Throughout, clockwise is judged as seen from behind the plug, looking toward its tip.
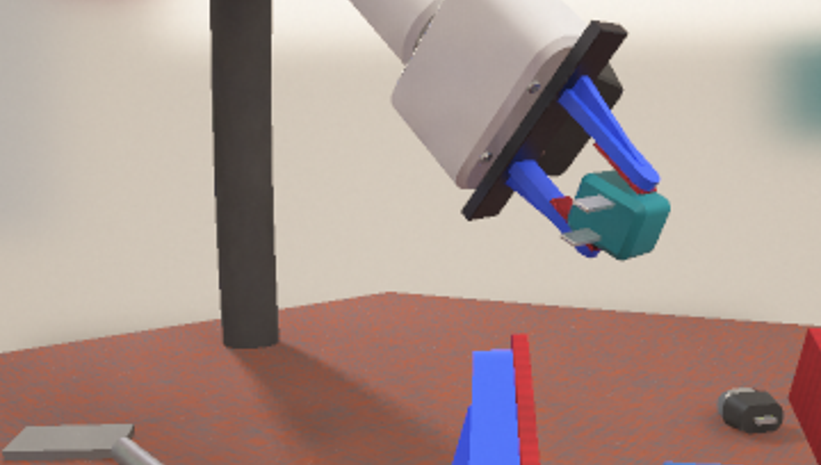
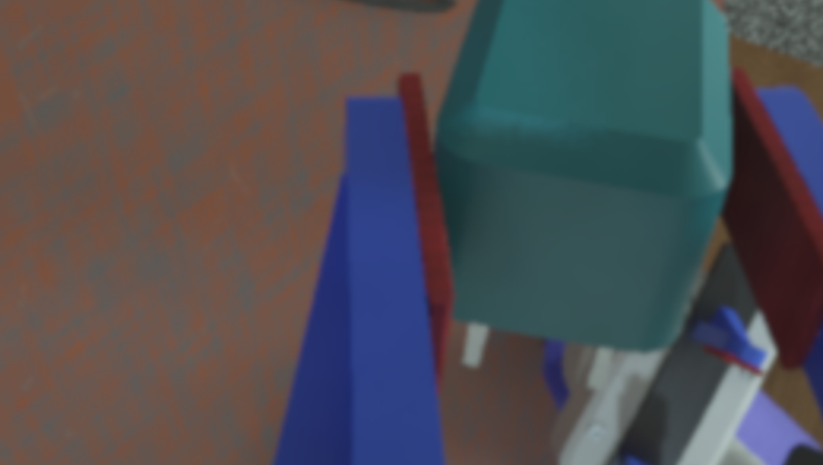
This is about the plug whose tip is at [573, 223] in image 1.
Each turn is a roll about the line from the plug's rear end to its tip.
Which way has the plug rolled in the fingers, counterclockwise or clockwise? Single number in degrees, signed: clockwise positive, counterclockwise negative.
17.8

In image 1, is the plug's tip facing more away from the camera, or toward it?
Toward
